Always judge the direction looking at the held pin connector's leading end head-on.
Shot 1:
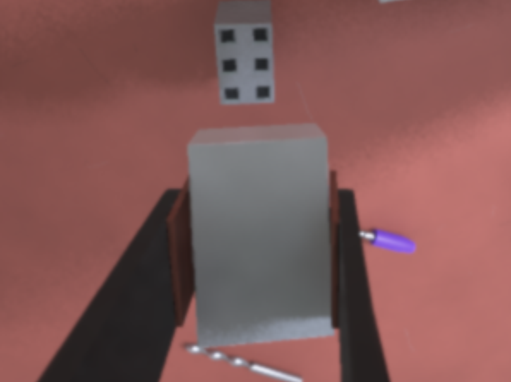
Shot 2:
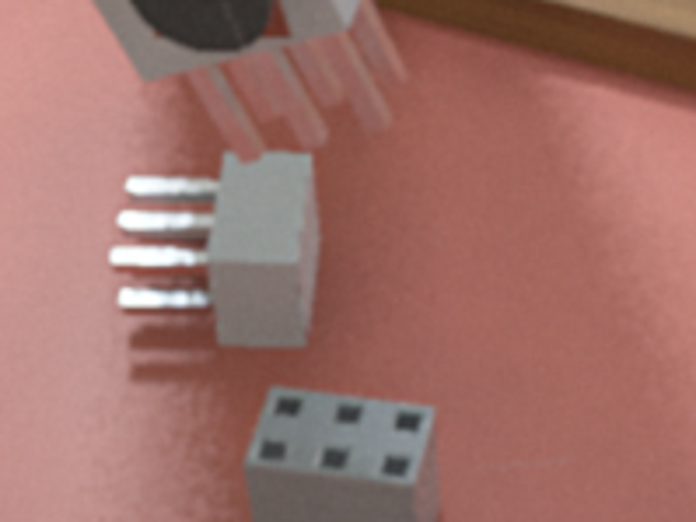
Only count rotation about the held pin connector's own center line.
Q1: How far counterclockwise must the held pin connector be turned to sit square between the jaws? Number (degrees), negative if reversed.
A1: +2.2
